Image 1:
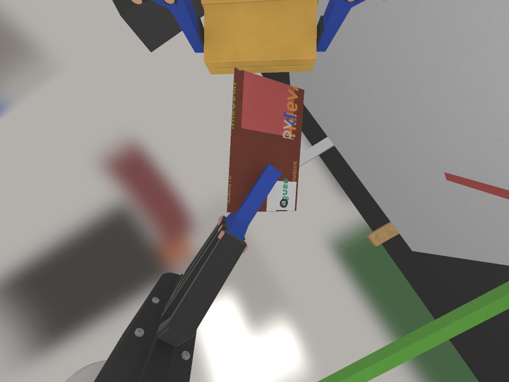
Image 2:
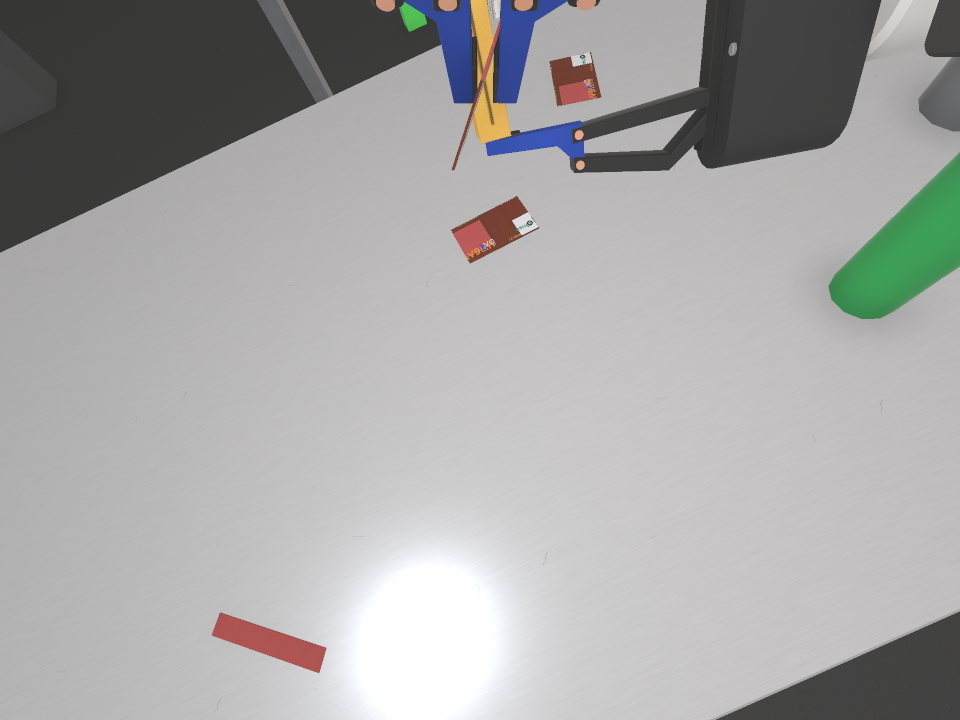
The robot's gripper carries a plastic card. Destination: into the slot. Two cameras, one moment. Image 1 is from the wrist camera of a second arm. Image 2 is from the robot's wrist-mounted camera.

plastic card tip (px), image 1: (272, 79)
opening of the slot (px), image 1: (259, 67)
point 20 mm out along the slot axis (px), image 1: (259, 98)
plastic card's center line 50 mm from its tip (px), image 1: (267, 157)
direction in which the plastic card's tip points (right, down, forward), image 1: [0.06, -1.00, -0.05]
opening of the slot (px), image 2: (480, 60)
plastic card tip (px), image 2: (483, 81)
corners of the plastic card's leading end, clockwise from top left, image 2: (504, 15), (506, 16), (465, 139), (464, 139)
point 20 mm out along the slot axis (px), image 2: (481, 60)
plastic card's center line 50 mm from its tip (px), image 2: (483, 79)
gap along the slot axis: 8.2 mm
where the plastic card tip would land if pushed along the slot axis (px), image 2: (483, 80)
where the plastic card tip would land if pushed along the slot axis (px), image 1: (272, 67)

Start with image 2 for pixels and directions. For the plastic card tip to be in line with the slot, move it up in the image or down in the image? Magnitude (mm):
up, 8.1 mm

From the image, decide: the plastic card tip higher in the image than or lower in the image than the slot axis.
lower

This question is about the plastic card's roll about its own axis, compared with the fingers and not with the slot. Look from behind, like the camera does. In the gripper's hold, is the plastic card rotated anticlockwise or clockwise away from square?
It's rotated clockwise by 21 degrees.

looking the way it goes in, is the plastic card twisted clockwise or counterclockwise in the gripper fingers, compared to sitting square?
clockwise

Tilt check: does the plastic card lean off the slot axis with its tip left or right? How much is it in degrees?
right, 3°

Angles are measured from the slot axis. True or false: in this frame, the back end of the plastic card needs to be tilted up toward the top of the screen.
False

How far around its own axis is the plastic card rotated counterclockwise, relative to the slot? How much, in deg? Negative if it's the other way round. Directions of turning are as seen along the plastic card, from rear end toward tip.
-35

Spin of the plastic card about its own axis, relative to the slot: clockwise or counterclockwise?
clockwise

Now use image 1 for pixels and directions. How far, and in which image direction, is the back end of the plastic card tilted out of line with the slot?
3° to the left

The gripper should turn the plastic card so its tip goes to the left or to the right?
So the tip goes to the left.

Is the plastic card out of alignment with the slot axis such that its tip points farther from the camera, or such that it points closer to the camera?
closer

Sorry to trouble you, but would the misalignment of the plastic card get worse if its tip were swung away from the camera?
No
